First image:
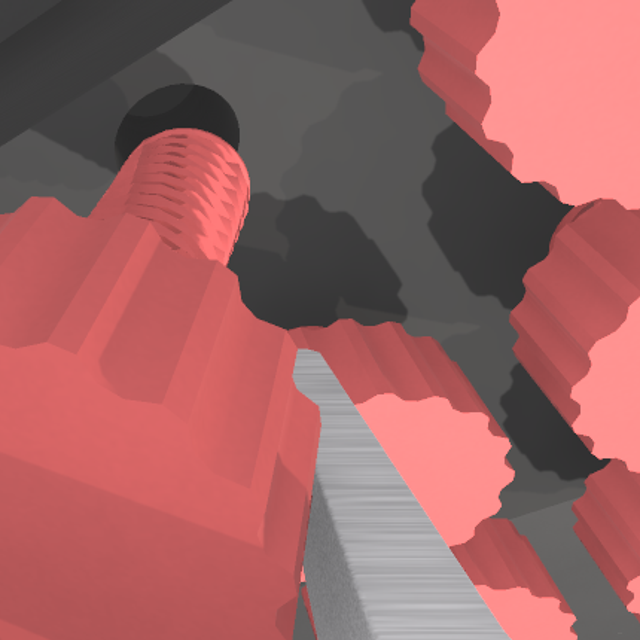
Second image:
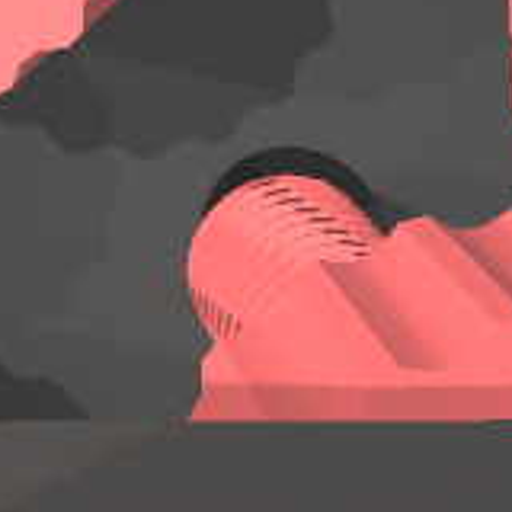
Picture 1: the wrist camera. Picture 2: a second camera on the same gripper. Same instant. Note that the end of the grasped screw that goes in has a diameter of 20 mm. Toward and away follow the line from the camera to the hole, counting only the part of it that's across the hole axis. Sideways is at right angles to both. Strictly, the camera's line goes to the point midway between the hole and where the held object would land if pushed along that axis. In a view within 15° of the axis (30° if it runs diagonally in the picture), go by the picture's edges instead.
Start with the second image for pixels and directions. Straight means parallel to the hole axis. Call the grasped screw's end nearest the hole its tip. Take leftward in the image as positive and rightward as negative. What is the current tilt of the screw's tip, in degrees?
20°

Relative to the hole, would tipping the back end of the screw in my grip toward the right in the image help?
No

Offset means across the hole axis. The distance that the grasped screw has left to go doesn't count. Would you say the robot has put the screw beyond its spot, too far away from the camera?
No

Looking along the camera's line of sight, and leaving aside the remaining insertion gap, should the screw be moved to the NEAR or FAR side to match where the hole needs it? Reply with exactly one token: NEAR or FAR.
FAR
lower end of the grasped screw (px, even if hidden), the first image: [186, 187]
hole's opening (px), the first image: [176, 145]
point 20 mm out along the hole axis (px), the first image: [196, 202]
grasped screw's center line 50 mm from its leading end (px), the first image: [84, 386]
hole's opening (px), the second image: [292, 234]
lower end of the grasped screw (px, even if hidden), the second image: [278, 261]
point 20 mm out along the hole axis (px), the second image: [268, 304]
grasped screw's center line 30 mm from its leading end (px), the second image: [362, 379]
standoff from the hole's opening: 12.1 mm
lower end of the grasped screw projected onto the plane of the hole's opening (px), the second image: [292, 221]
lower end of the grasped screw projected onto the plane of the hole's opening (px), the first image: [175, 154]
